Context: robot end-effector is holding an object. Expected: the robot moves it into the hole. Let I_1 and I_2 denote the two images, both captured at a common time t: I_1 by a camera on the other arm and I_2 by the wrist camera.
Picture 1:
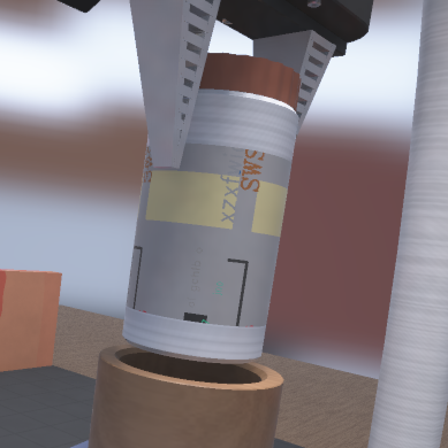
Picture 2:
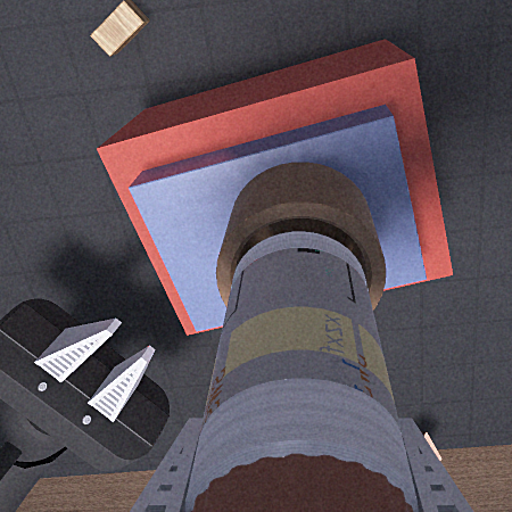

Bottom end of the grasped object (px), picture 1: (190,348)
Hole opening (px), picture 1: (190,363)
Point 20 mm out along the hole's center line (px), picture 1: (197,314)
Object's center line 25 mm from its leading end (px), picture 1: (199,286)
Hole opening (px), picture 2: (301,278)
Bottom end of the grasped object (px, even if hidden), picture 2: (299,287)
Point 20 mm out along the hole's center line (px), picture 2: (301,308)
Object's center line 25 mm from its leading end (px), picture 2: (299,327)
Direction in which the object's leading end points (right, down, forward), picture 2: [0.00, -0.41, 0.91]
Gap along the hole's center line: 0.0063 m
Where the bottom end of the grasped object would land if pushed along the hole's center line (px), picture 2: (299,278)
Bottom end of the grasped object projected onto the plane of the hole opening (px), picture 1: (188,363)

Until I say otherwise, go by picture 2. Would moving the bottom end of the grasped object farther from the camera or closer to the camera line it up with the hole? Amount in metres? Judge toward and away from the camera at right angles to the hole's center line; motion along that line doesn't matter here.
0.0003 m farther

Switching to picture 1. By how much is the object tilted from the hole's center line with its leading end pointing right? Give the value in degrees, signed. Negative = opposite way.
0

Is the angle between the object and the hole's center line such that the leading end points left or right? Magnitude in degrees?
0 deg
